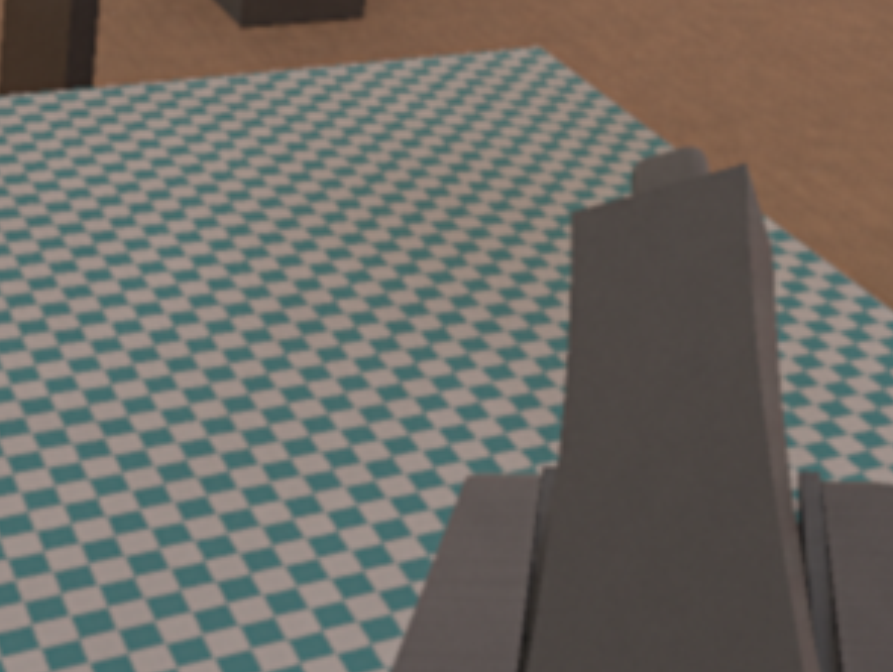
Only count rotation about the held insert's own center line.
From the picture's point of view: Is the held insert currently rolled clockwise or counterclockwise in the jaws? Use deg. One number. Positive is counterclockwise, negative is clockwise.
17
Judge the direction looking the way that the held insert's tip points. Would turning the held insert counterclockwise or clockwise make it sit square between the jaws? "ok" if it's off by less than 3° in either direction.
clockwise
